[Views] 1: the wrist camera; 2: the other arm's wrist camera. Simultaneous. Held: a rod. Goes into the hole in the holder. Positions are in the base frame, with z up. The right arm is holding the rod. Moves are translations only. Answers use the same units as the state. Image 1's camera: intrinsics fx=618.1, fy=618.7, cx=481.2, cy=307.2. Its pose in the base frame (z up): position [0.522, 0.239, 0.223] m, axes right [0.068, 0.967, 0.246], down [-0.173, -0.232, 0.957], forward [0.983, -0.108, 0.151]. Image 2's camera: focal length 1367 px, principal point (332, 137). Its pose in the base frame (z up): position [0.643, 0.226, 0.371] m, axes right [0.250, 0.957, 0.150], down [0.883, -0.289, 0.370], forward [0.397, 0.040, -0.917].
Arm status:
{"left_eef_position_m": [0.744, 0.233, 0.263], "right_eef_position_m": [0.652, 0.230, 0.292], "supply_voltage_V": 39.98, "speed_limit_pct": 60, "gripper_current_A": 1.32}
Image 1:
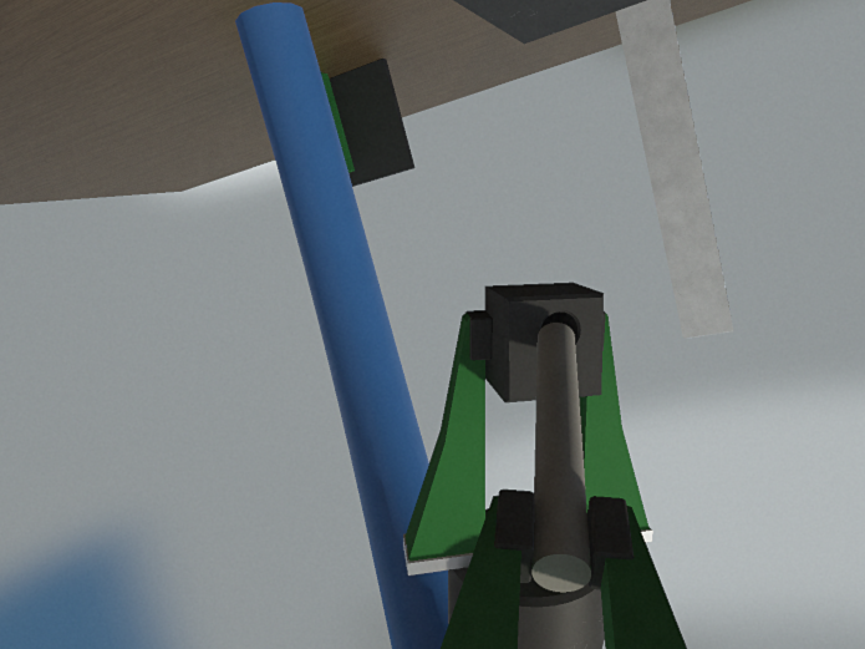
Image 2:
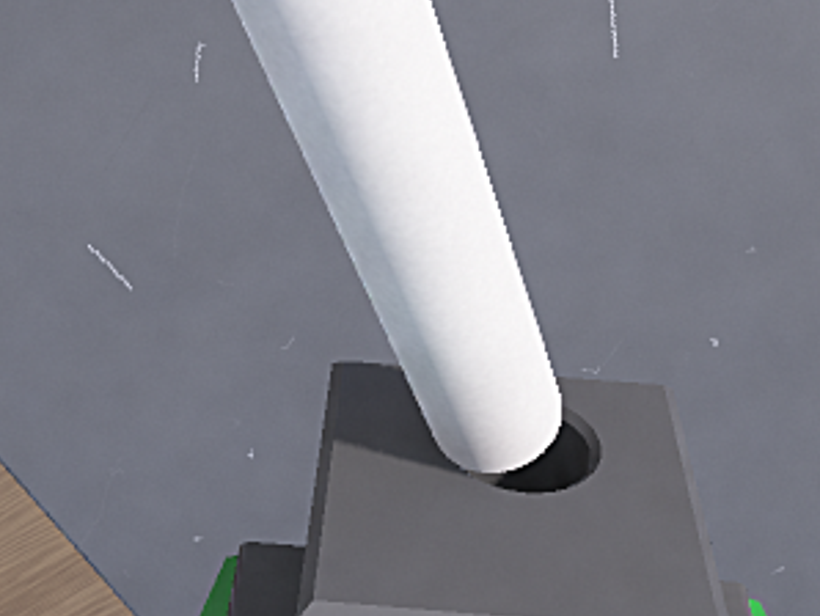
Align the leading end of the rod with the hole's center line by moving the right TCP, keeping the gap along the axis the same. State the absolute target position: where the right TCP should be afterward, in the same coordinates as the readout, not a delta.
[0.653, 0.233, 0.291]

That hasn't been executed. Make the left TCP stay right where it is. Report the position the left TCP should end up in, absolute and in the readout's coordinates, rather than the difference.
[0.744, 0.233, 0.263]
